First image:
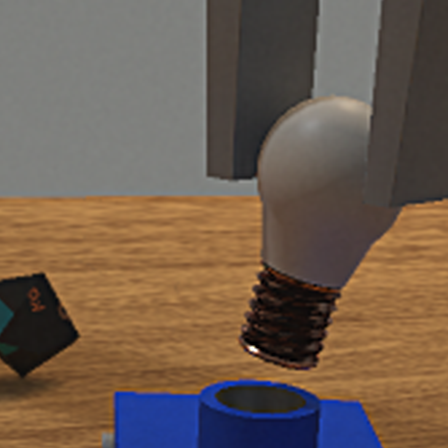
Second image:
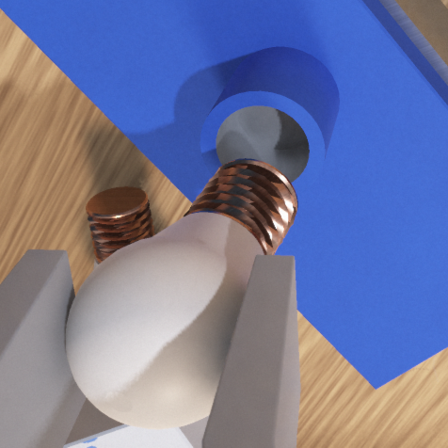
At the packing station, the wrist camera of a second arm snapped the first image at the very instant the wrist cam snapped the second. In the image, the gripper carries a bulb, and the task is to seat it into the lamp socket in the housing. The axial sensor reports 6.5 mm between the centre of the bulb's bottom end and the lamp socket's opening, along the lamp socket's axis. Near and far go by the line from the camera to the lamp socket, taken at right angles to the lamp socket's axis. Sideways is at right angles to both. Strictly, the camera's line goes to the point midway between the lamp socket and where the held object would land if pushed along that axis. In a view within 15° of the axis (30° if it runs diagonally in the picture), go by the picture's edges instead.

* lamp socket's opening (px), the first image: [260, 398]
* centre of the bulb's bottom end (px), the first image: [277, 353]
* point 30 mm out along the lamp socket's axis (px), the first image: [272, 207]
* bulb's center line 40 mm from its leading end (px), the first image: [356, 103]
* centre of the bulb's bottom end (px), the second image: [256, 194]
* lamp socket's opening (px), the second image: [262, 148]
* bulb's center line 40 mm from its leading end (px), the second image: [120, 399]
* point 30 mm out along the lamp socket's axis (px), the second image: [215, 256]
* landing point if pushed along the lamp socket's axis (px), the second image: [265, 173]
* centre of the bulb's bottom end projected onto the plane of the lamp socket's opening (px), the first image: [274, 392]

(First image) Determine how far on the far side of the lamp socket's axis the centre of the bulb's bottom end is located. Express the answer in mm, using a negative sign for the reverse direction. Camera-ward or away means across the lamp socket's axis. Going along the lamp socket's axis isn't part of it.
+3.9

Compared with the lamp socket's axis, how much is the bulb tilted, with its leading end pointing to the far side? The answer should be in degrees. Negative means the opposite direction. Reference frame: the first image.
0

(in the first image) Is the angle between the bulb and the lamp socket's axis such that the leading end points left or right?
left

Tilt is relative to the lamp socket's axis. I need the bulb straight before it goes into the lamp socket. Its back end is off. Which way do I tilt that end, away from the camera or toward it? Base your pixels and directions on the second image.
Toward the camera.

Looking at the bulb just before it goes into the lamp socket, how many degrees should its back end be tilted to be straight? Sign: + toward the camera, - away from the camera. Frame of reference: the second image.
+11°
